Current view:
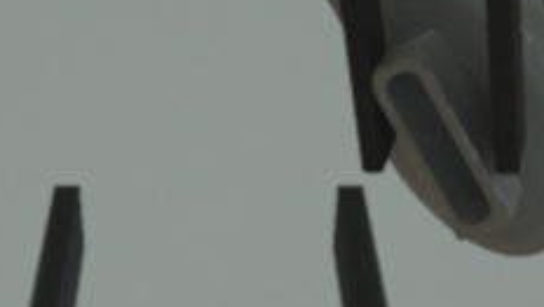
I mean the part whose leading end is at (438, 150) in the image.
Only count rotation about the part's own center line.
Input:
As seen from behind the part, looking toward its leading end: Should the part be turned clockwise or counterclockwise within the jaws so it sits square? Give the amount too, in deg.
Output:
25 degrees counterclockwise
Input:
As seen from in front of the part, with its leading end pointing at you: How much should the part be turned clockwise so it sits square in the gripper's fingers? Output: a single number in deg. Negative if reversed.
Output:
25
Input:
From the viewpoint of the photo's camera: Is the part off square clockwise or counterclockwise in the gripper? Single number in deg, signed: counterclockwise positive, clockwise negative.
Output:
25
